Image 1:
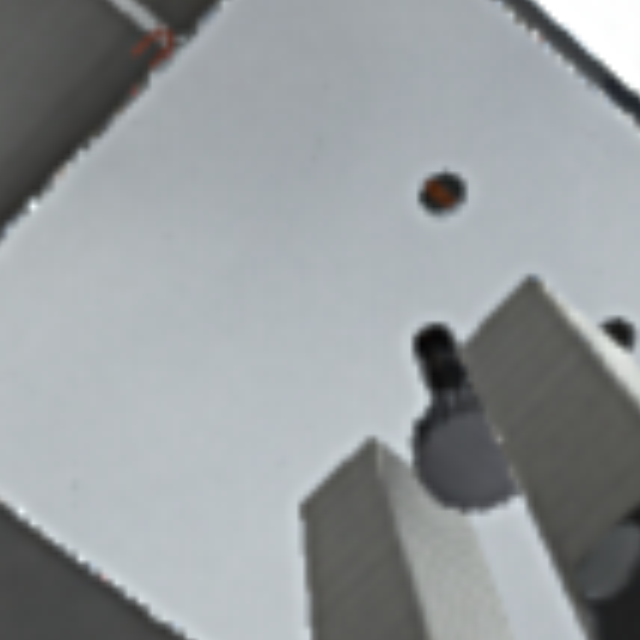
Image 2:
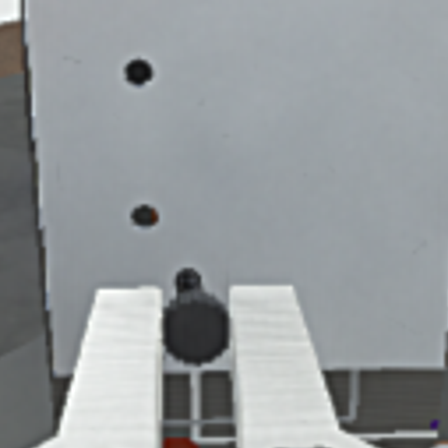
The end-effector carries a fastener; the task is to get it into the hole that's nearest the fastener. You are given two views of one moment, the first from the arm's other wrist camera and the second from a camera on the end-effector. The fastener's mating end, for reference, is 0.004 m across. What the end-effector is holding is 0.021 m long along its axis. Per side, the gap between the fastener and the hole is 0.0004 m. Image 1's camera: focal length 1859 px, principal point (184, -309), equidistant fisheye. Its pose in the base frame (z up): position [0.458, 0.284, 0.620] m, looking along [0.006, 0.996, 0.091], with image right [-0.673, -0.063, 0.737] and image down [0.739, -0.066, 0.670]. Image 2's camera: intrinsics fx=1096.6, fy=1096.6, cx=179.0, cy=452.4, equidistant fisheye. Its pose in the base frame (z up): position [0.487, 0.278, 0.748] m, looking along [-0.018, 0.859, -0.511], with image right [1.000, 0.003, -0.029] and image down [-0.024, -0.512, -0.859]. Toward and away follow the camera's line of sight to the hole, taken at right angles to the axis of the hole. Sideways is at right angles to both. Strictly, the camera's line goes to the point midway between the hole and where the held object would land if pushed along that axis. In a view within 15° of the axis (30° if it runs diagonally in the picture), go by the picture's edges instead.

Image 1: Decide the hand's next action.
Swing the fastener's rear end 2° right and 2° closer to the camera, pivoting on its tip. Shift the fastener 0.72 cm right and 0.12 cm closer to the camera. Then slide it straight in.
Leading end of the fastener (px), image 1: (433, 341)
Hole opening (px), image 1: (443, 194)
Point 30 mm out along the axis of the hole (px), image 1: (513, 310)
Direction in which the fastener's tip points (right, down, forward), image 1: [-0.05, -0.12, 0.99]
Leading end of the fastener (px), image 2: (187, 279)
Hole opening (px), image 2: (144, 218)
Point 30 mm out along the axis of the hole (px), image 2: (138, 283)
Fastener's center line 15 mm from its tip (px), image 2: (193, 317)
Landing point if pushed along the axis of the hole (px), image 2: (187, 224)
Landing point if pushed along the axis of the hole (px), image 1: (383, 239)
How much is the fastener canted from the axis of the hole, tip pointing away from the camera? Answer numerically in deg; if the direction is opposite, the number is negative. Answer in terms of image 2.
2
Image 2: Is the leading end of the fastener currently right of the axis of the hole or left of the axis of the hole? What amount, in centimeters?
0.73 cm right
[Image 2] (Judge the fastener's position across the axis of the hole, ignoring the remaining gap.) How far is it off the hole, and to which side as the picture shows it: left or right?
7.3 mm to the right
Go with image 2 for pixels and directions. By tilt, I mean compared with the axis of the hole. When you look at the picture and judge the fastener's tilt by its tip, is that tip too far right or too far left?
The tip is too far left.
